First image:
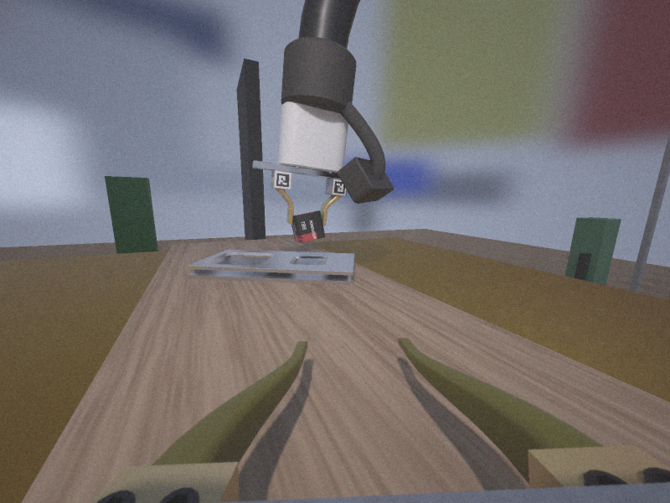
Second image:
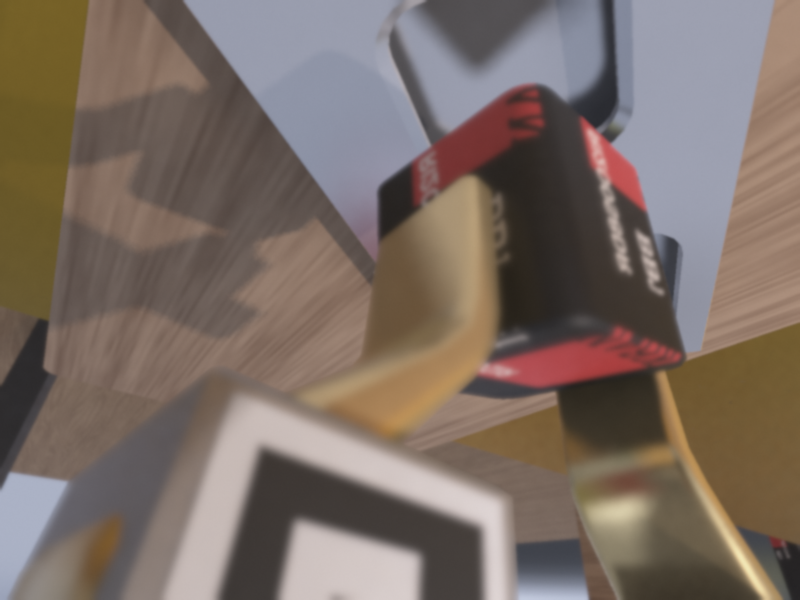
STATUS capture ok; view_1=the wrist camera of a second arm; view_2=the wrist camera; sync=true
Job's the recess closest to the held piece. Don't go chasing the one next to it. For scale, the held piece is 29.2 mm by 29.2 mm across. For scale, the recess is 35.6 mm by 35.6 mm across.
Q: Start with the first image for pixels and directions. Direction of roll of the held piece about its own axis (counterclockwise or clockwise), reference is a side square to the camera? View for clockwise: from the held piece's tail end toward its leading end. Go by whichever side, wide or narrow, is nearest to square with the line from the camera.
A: counterclockwise
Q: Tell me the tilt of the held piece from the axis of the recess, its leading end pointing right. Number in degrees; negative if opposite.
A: 12
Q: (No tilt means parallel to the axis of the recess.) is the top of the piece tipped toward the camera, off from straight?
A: no
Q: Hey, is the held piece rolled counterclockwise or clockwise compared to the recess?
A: counterclockwise
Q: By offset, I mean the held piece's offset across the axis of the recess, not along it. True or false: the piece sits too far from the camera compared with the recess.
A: True
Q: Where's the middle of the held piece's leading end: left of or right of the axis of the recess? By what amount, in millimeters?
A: right, 0.4 mm
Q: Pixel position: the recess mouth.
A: [309, 260]
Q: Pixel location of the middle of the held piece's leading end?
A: [310, 239]
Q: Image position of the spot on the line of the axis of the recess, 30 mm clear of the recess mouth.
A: [309, 233]
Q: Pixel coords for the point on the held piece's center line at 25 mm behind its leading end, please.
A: [305, 217]
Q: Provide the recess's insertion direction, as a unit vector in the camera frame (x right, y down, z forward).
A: [-0.02, 0.98, 0.20]
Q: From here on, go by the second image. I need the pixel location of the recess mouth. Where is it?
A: [508, 88]
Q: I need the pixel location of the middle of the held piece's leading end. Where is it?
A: [503, 182]
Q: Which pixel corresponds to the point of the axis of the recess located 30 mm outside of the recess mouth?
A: [526, 213]
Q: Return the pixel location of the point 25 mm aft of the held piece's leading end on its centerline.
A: [525, 343]
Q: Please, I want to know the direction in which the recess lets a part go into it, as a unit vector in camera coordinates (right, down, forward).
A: [0.05, -0.83, 0.56]
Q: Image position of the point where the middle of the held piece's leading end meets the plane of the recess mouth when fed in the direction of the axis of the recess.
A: [494, 93]
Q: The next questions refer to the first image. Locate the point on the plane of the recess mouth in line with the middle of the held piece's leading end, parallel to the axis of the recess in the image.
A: [310, 259]
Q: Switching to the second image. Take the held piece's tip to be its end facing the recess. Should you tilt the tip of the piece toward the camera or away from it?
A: away
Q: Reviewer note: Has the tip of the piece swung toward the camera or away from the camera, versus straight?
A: The tip has swung 12° toward the camera.
